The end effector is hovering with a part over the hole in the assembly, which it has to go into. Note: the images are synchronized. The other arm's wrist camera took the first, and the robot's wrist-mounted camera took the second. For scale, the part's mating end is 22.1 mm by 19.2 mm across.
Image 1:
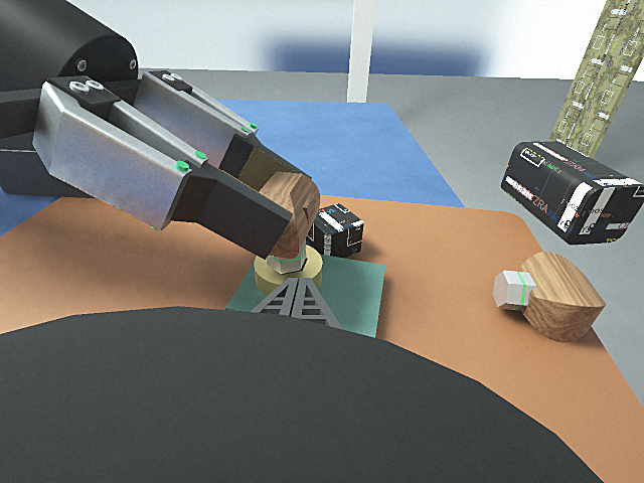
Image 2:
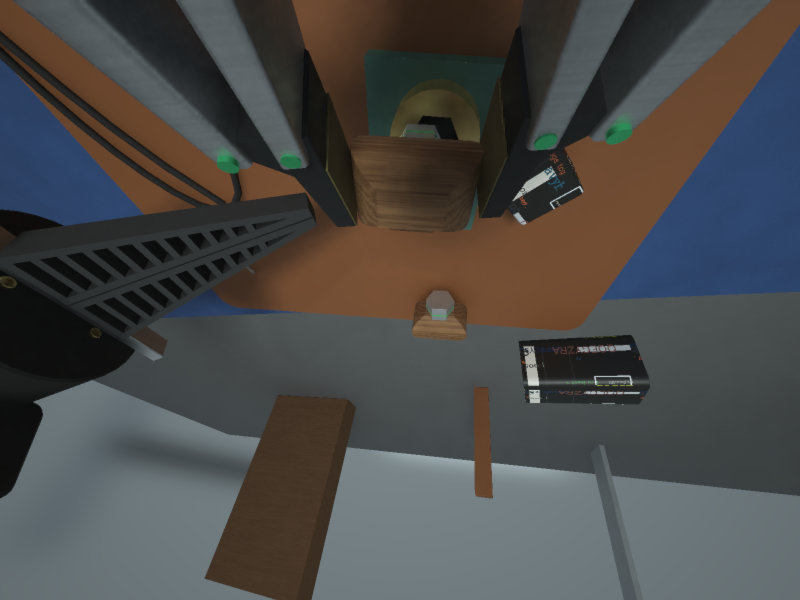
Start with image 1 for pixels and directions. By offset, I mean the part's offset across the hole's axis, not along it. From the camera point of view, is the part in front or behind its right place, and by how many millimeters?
In front, 5.7 mm
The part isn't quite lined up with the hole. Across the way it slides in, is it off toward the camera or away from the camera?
toward
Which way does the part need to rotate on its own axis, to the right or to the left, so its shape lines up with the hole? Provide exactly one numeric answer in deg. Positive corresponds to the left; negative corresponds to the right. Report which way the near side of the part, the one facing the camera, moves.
1
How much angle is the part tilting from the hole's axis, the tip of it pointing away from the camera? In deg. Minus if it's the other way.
-3
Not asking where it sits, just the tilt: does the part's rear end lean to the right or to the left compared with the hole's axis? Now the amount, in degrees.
1 degree left
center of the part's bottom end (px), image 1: (286, 262)
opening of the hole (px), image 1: (288, 261)
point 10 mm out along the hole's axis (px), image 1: (288, 247)
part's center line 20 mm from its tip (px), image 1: (285, 231)
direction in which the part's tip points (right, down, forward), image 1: [-0.01, 0.84, 0.55]
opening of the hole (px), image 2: (433, 141)
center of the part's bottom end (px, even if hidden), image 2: (419, 147)
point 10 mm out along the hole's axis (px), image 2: (432, 152)
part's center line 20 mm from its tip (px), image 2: (416, 170)
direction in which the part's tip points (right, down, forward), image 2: [0.11, -0.77, 0.63]
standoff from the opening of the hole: 4.3 mm
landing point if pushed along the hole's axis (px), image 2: (420, 143)
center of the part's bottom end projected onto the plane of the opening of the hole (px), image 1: (287, 268)
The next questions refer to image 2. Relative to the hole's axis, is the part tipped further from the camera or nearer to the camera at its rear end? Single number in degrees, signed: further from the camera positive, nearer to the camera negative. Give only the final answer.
-2
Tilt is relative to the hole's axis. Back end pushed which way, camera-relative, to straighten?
Away from the camera.
